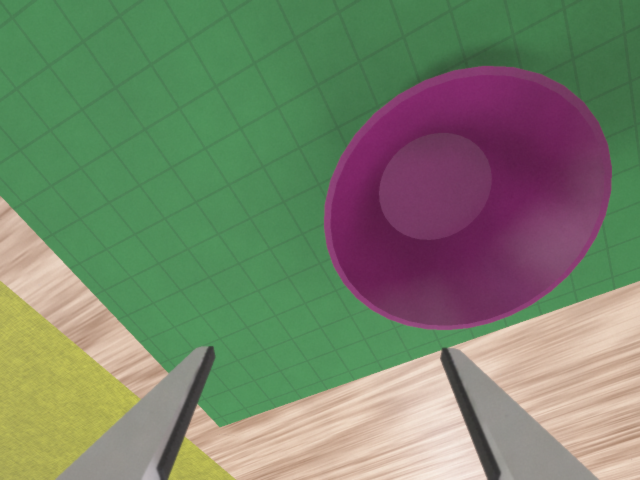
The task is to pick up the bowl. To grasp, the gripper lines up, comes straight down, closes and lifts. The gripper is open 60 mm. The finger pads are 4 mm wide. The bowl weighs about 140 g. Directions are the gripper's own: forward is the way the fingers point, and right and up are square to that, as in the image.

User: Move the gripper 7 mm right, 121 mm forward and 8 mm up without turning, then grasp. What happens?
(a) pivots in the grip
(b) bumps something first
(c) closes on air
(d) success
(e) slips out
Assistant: a

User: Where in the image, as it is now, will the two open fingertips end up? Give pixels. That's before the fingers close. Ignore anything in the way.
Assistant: [286, 187] and [391, 187]

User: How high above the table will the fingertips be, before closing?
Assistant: 35 mm

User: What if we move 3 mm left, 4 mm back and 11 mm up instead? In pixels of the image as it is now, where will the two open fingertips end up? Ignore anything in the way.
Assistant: [193, 326] and [441, 328]

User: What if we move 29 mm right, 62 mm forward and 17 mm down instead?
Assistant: [325, 279] and [461, 279]

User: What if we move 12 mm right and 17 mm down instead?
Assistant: [264, 397] and [474, 399]

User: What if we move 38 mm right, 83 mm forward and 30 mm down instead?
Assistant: [343, 279] and [460, 279]

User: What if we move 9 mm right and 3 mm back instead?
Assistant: [243, 361] and [478, 362]

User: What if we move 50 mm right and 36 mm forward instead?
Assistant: [382, 280] and [553, 280]

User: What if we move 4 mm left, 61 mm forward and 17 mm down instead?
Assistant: [250, 281] and [385, 281]

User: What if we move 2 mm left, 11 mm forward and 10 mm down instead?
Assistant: [224, 349] and [420, 350]
